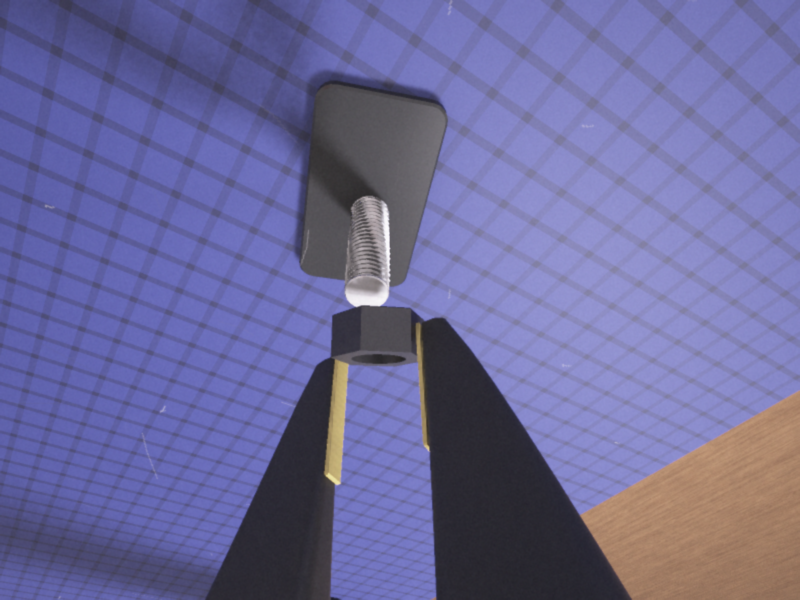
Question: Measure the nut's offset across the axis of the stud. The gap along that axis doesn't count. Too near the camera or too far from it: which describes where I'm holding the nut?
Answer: Too near the camera.
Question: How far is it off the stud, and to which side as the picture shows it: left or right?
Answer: 3.2 mm to the right
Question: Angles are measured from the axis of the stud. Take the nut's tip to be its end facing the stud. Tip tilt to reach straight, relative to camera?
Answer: 32° away from the camera.
